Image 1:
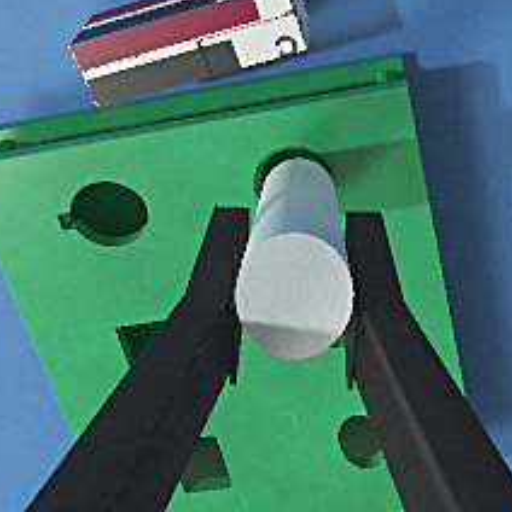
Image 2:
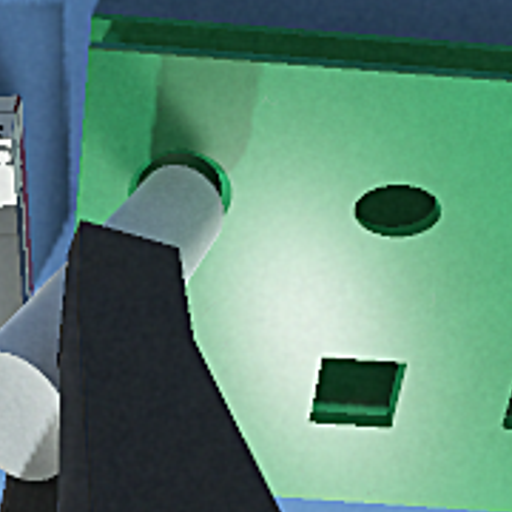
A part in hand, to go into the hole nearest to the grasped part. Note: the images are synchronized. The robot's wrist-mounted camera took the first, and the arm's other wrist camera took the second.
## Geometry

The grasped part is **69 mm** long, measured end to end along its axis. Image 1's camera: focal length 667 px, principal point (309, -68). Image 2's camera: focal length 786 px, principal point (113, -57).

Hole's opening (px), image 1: (296, 182)
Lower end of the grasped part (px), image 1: (298, 196)
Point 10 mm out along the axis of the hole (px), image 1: (294, 207)
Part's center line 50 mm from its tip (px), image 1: (296, 257)
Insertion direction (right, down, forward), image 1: [0.01, -0.30, 0.95]
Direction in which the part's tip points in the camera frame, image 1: [0.00, 0.15, 0.99]
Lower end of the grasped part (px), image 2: (181, 207)
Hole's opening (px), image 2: (179, 195)
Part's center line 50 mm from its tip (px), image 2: (76, 337)
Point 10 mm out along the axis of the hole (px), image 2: (183, 222)
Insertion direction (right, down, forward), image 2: [0.01, -0.30, 0.95]
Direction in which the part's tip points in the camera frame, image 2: [0.43, -0.14, 0.89]
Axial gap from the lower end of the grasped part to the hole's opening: 6 mm
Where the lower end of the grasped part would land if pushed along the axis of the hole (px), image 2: (179, 191)
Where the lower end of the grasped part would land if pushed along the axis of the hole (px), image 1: (299, 181)
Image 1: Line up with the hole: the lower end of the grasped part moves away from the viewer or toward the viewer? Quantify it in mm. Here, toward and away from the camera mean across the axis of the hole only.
0 mm
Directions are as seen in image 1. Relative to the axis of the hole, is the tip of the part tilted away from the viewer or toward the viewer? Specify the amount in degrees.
Away, 26 deg
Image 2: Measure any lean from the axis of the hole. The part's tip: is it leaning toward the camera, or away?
away
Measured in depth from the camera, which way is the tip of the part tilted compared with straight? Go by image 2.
Away from the camera
